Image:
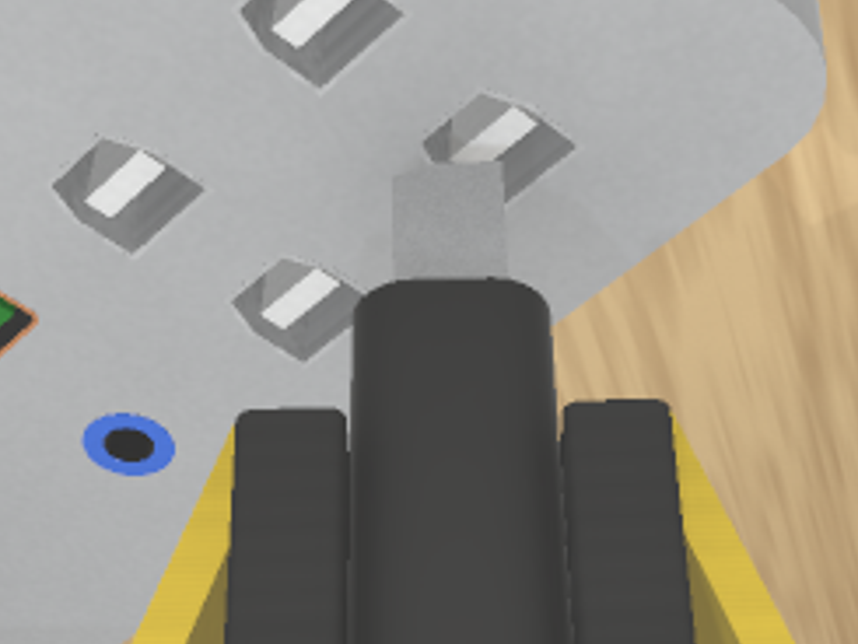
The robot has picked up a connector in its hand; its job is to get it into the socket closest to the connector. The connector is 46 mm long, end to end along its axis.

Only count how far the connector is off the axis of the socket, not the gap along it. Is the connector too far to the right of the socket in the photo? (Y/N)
N
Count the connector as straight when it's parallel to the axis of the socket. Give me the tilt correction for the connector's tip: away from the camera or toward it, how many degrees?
Away from the camera, 3.0°
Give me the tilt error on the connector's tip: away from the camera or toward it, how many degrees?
Toward the camera, 3.0°
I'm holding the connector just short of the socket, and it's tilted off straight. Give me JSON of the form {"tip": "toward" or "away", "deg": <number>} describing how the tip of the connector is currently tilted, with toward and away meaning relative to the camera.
{"tip": "toward", "deg": 3.0}
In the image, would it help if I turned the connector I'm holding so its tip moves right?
Yes
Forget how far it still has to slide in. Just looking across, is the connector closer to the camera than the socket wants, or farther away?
farther away
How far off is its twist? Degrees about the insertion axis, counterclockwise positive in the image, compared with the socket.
+43.2
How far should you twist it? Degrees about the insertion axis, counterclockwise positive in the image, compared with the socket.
-43.2
